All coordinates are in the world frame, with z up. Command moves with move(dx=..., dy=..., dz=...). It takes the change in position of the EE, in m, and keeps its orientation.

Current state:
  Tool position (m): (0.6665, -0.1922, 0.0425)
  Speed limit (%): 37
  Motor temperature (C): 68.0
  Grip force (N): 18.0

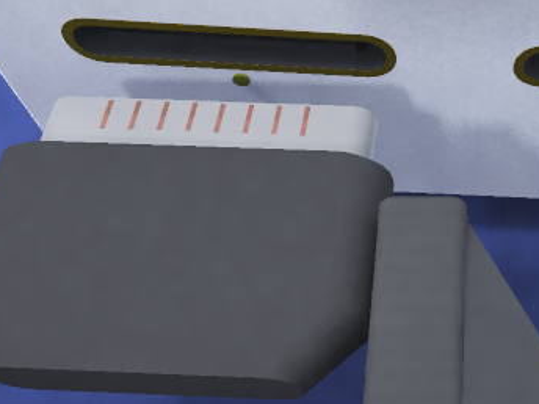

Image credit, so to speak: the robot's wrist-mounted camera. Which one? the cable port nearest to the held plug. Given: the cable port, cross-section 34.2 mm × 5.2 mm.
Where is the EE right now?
(0.6665, -0.1922, 0.0425)
